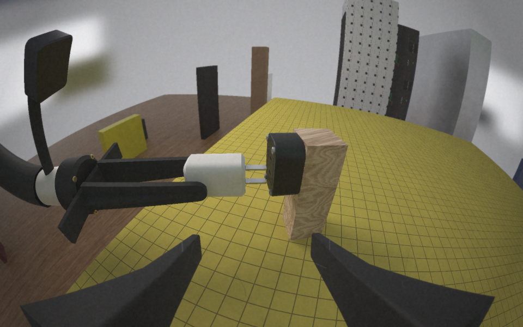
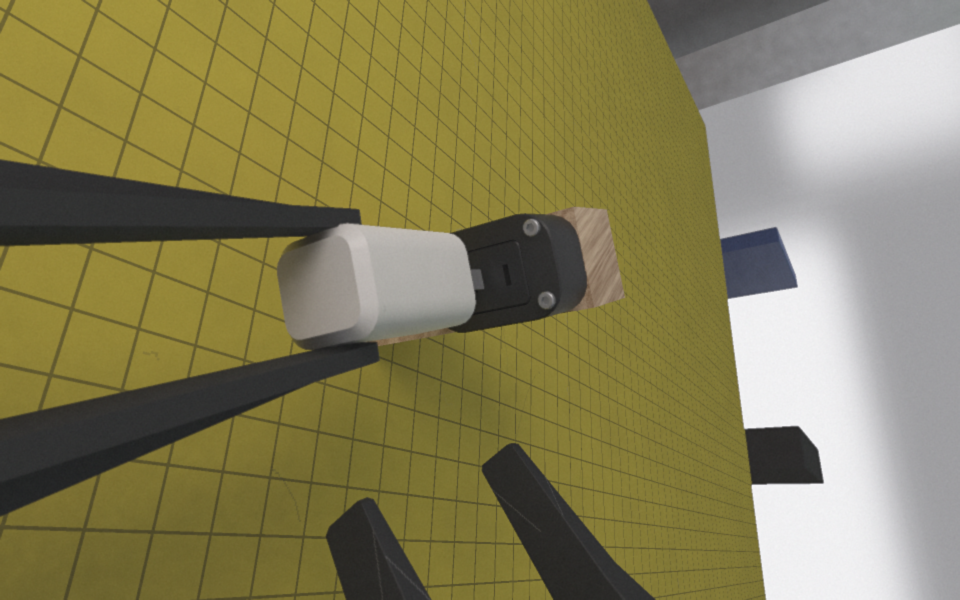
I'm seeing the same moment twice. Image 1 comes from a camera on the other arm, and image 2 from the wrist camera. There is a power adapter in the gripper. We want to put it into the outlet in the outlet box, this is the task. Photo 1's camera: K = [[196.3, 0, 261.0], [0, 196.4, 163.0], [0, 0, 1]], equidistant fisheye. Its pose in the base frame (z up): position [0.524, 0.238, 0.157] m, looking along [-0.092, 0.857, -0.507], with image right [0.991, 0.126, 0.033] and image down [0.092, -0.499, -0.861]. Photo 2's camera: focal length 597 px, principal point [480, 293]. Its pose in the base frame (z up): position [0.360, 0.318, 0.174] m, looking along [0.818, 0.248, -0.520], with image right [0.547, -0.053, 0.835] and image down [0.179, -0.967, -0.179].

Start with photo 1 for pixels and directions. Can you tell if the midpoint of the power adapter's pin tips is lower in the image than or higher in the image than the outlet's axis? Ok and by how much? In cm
Lower, 0.7 cm
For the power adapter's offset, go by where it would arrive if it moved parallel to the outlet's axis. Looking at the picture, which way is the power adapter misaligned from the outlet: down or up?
Down
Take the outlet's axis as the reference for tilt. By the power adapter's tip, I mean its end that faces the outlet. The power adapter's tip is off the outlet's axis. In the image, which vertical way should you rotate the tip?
Up
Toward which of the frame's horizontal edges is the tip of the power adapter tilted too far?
Toward the bottom edge
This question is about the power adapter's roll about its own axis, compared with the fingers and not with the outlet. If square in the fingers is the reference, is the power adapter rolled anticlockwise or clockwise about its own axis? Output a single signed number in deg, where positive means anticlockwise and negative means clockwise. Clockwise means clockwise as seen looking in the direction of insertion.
7
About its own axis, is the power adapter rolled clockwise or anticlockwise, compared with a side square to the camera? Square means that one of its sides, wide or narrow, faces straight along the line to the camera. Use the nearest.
Clockwise
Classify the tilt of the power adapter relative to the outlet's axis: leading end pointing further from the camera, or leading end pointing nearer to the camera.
Nearer
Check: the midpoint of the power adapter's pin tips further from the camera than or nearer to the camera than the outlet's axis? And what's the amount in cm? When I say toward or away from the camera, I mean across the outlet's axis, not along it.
Further, 0.4 cm
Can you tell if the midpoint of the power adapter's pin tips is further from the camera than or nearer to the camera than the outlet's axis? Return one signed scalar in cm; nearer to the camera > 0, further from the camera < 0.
-0.4
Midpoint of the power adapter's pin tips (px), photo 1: [266, 174]
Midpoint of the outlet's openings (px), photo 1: [270, 165]
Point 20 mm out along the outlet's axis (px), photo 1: [244, 167]
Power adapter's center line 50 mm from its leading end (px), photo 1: [204, 175]
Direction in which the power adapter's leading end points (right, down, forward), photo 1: [1.00, -0.01, 0.10]
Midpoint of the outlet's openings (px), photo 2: [489, 278]
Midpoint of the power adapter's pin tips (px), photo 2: [464, 283]
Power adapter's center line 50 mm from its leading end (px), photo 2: [356, 287]
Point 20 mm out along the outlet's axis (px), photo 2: [455, 283]
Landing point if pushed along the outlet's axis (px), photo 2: [468, 283]
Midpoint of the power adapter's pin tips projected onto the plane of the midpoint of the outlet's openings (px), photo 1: [269, 174]
